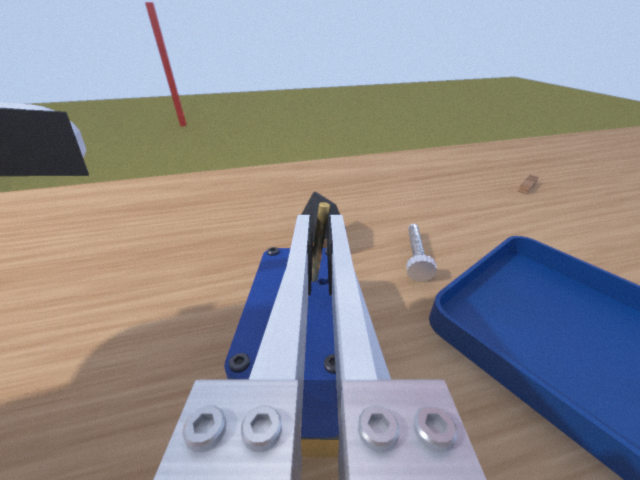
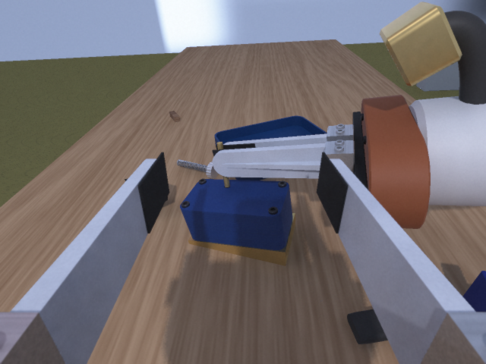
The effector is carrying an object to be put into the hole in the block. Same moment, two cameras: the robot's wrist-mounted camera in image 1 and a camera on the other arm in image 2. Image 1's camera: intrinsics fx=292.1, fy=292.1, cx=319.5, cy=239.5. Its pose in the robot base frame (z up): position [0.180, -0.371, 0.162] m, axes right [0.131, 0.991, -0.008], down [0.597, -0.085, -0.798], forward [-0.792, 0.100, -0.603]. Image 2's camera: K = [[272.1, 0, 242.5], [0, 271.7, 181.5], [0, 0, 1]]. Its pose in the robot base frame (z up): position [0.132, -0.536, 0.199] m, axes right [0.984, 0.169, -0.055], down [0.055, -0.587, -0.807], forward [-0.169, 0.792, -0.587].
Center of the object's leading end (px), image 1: (313,279)
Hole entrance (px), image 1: (323,281)
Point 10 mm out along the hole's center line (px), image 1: (323,263)
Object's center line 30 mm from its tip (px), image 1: (321,222)
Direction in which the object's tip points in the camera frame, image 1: [-0.13, 0.86, 0.49]
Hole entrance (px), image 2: (227,186)
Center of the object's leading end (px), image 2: (227,186)
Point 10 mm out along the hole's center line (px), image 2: (224,176)
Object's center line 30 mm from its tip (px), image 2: (221,152)
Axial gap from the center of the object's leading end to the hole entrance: 3.1 mm
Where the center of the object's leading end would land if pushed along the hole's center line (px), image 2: (228,189)
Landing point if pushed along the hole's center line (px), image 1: (313,284)

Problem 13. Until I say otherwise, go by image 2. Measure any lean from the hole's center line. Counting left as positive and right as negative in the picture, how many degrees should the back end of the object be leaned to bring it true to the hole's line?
4°

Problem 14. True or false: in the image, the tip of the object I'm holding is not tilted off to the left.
False

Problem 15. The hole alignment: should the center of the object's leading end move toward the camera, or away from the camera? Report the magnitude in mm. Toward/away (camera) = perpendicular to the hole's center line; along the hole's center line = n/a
Away, 5.3 mm

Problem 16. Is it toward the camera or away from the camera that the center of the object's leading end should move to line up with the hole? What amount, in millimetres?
Away, 5.3 mm

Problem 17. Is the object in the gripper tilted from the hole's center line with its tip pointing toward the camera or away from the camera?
Toward

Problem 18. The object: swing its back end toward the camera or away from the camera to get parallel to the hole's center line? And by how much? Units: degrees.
Toward, 7 degrees
